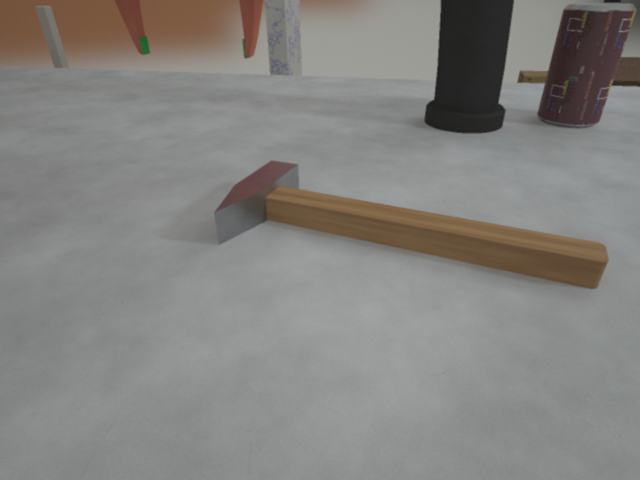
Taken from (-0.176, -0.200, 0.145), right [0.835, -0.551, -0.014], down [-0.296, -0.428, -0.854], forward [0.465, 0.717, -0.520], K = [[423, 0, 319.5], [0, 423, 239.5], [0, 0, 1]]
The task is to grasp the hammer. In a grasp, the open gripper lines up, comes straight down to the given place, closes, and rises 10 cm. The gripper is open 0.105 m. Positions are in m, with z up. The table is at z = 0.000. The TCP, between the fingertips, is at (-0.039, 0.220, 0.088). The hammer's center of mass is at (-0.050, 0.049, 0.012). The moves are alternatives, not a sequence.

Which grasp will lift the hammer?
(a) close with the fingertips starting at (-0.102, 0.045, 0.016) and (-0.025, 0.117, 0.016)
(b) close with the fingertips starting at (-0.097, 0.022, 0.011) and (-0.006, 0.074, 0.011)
(b)

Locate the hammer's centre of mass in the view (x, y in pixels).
(279, 198)

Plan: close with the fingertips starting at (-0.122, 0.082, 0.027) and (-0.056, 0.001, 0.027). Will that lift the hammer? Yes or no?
No

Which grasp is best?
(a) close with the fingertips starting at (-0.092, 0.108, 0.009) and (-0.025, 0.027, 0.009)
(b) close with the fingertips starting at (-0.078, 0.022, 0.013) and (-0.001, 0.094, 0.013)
(b)
